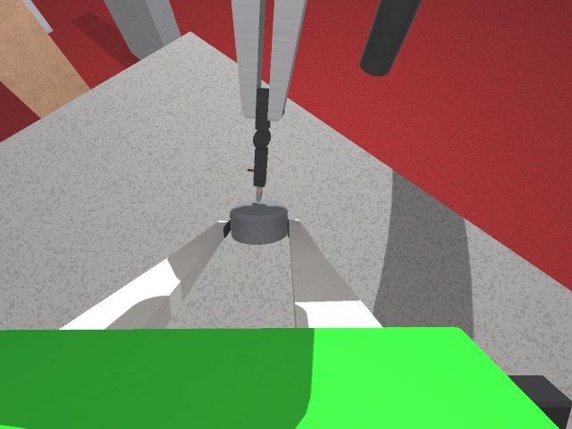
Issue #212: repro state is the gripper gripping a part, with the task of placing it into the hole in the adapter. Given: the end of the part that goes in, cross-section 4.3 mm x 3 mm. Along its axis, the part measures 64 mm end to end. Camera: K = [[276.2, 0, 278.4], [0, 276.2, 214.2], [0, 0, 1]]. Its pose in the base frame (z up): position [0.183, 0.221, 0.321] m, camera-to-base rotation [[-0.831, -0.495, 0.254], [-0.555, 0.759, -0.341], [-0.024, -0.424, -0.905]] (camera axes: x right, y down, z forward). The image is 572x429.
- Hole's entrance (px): (254, 204)
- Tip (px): (258, 201)
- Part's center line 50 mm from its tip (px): (263, 116)
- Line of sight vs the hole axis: 73°
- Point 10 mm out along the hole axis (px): (254, 188)
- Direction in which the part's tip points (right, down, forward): [-0.08, 0.89, 0.46]
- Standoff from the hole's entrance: 1.9 mm
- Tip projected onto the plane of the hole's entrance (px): (258, 204)
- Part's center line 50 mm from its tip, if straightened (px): (254, 115)
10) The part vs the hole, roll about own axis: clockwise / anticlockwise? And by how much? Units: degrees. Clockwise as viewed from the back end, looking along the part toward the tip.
Unclear from this view: somewhere between 52° clockwise and 15° anticlockwise. A closer look or another angle would help.
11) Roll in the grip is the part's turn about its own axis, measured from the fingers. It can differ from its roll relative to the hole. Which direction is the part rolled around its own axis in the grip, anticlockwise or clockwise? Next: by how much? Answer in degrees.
Can't tell exactly from this view: somewhere between 46° clockwise and 20° anticlockwise. I'd look again from closer, or from another side.
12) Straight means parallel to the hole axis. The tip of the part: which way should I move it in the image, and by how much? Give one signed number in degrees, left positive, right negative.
-5°
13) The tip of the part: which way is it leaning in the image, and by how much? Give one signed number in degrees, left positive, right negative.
5°
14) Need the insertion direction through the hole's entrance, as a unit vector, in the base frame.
[-0.40, 0.59, -0.70]
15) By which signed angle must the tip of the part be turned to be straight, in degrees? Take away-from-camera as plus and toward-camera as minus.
-8°
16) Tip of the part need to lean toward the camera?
Yes
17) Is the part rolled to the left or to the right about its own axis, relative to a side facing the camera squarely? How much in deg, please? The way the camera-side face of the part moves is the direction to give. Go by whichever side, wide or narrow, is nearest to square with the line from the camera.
Hard to tell from this view: probably between 43° left and 24° right. I'd look again from closer, or from another side.
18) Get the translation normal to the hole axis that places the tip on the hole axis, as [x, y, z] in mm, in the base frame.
[2.7, 0.7, -0.9]
